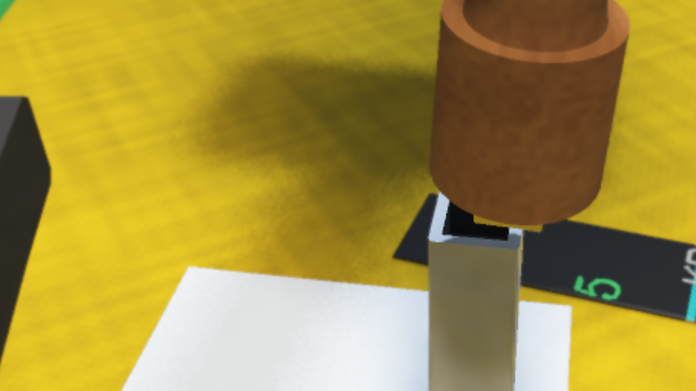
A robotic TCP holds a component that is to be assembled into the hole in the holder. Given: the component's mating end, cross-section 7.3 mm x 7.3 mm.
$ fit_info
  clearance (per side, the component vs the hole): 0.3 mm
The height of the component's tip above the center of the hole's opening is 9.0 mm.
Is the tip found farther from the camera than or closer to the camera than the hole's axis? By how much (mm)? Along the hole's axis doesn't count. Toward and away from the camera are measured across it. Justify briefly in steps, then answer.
Tip at (509, 208), hole at (478, 218)
Gap along the axis ≈ 9.0 mm
Pushed straight in, it lands at (506, 272)
Its miss has a component of 52.7 px closer to the camera
Scale that way ≈ 5.16 px/mm
Offset = 52.7 / 5.16 = 10.2 mm
So: Closer, 10.2 mm
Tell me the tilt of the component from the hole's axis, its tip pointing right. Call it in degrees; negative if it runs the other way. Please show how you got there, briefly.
Tip at (509, 208)
20 mm back along its center line: (530, 47)
If it were straight, that would be at (517, 45)
The difference has a component of 13.1 px right
At about 10.08 px/mm, that's 13.1 / 10.08 = 1.3 mm
Its top leans asin(1.3 / 20) = 4° that way, so its tip points left
So: -4
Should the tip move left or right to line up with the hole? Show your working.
Tip at (509, 208), hole at (478, 218)
Gap along the axis ≈ 9.0 mm
Pushed straight in, it lands at (506, 272)
Its miss has a component of 30.7 px right
Scale that way ≈ 8.48 px/mm
Offset = 30.7 / 8.48 = 3.6 mm
So: Left
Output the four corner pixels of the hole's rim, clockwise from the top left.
(450, 197), (512, 202), (507, 241), (441, 234)
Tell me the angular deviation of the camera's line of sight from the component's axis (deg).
54°
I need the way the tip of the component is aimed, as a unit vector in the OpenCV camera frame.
[-0.04, 0.85, 0.53]
